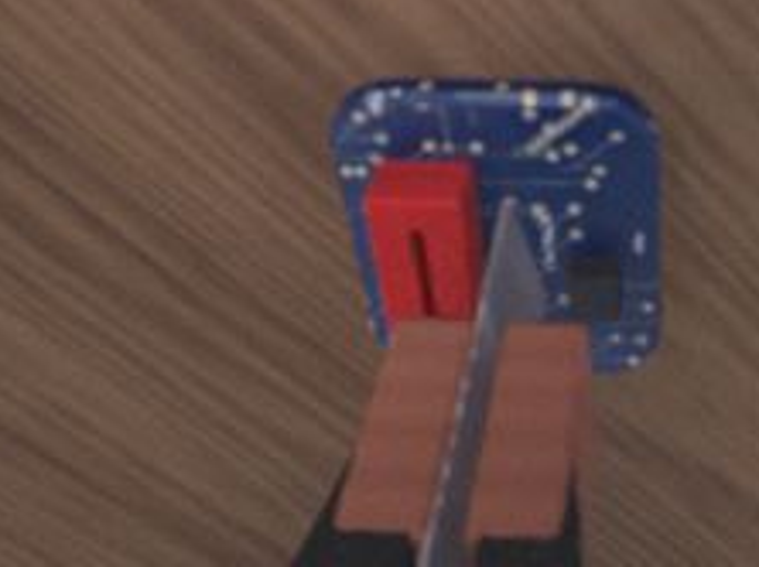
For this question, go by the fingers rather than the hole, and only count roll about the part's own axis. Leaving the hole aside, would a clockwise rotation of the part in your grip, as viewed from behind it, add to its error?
No
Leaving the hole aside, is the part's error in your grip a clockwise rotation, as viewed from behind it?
No
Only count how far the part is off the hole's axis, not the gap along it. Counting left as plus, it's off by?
-9.5 mm
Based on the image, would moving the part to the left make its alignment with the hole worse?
No
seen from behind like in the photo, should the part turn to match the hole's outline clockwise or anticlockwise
clockwise
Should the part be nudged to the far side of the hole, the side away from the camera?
Yes
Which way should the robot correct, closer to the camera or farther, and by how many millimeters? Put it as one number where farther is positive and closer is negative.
+9.2 mm
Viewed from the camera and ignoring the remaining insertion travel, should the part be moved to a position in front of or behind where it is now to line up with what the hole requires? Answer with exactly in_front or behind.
behind
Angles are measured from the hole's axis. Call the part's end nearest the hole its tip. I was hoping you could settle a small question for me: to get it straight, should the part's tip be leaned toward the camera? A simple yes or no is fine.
No
